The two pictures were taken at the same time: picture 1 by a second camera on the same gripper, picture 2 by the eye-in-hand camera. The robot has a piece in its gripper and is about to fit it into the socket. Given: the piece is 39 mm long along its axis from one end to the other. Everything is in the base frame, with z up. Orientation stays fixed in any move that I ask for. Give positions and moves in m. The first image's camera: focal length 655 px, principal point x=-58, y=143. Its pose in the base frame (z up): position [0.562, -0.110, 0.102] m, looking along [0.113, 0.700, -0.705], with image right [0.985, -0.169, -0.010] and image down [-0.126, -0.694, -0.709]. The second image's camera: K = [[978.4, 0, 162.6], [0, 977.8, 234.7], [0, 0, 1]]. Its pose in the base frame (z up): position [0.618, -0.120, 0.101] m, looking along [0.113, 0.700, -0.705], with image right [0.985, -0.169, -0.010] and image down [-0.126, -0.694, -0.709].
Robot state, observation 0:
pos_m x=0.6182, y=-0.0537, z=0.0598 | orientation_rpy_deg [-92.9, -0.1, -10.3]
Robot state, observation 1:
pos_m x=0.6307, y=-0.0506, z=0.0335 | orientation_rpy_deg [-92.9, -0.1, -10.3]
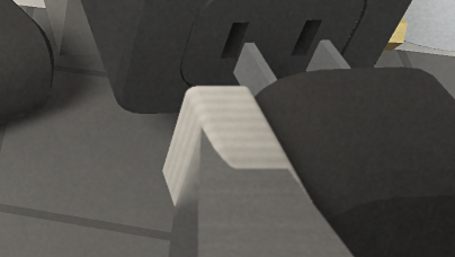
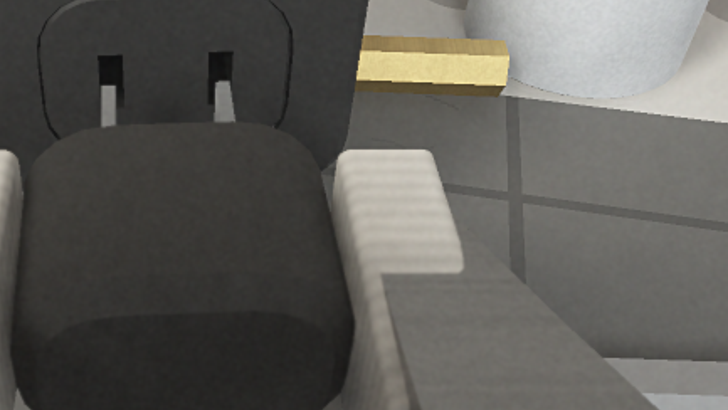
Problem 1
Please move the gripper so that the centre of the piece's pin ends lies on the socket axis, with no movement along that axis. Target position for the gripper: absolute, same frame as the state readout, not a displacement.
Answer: x=0.6309, y=-0.0506, z=0.0335
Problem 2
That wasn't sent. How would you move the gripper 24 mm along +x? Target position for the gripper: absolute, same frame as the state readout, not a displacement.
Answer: x=0.6547, y=-0.0506, z=0.0335
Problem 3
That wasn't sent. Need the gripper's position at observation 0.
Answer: x=0.6182, y=-0.0537, z=0.0598
